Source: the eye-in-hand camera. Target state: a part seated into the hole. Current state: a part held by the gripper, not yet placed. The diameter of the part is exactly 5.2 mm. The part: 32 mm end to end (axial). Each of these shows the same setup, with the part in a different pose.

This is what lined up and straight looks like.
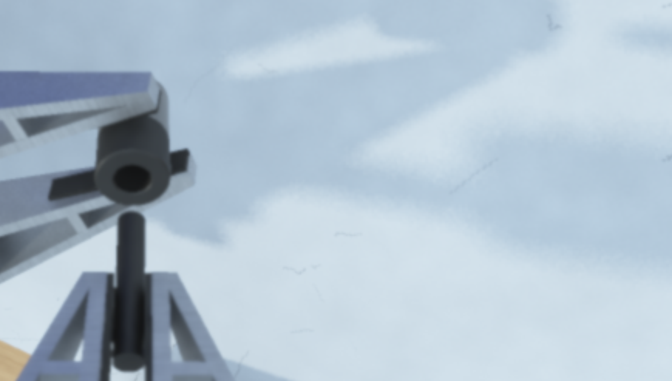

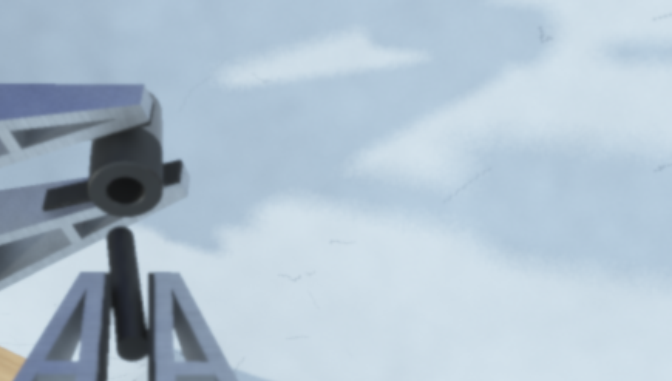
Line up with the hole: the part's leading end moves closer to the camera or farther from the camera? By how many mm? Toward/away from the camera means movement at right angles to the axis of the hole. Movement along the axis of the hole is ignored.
1.6 mm closer
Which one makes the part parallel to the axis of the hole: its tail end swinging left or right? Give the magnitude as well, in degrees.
5 degrees left
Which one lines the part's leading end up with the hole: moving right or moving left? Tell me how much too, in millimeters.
0.7 mm right
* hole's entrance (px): [125, 191]
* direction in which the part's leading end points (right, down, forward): [-0.07, -0.59, 0.80]

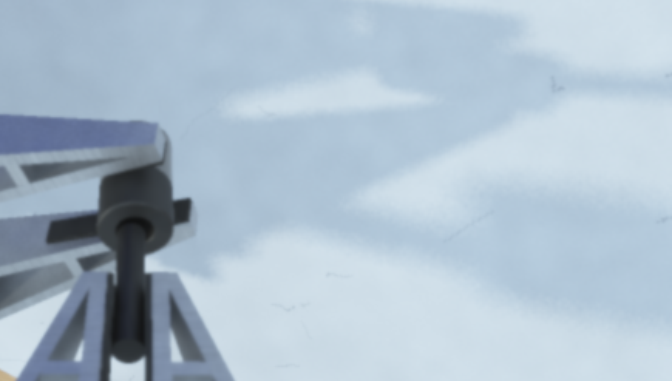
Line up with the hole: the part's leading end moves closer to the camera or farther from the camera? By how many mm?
1.6 mm farther
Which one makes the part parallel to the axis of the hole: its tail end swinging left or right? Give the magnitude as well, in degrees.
0 degrees
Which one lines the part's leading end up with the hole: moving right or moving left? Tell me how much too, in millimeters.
0.7 mm right
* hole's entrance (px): [135, 231]
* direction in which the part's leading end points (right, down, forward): [0.02, -0.62, 0.79]

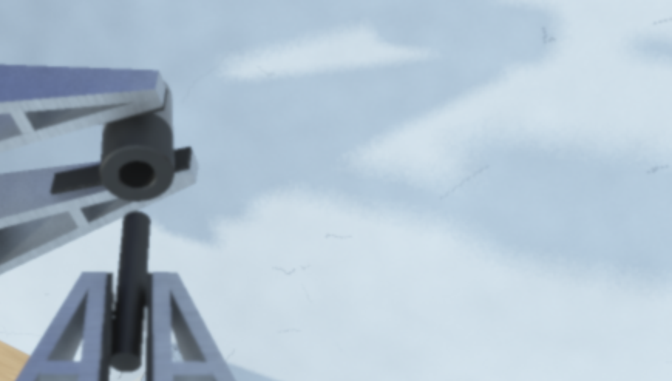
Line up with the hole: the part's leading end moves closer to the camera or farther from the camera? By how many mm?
1.3 mm farther
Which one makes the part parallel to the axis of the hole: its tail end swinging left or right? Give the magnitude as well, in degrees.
3 degrees right
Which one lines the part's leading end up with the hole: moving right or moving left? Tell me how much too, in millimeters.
0.1 mm left
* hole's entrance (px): [137, 175]
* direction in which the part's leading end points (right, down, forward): [0.06, -0.75, 0.65]
